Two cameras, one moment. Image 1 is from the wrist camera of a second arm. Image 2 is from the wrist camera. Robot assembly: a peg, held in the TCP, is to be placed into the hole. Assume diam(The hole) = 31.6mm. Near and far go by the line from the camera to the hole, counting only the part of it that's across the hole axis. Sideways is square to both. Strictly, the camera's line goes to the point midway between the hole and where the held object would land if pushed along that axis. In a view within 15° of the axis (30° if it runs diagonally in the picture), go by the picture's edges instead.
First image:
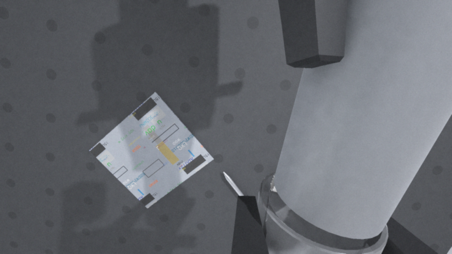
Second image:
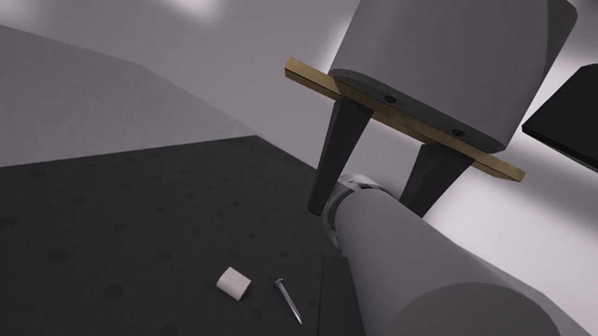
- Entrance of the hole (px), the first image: (316, 199)
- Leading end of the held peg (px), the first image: (322, 193)
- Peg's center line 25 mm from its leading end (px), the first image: (352, 120)
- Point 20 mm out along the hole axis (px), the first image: (330, 146)
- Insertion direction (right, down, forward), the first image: [-0.05, 0.94, 0.35]
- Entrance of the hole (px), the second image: (363, 222)
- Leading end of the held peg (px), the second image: (368, 221)
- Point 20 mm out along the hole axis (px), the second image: (377, 241)
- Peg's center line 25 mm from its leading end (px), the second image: (384, 245)
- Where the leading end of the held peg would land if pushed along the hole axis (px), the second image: (365, 217)
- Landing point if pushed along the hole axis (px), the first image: (319, 204)

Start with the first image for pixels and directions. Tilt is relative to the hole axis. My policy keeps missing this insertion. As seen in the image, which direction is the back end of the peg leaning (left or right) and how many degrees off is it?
Right, 4 degrees

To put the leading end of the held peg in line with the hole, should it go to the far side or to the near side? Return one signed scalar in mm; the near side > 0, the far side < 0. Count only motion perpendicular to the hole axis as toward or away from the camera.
-2.0

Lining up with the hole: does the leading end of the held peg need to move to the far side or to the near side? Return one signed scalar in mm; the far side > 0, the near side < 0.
+2.0
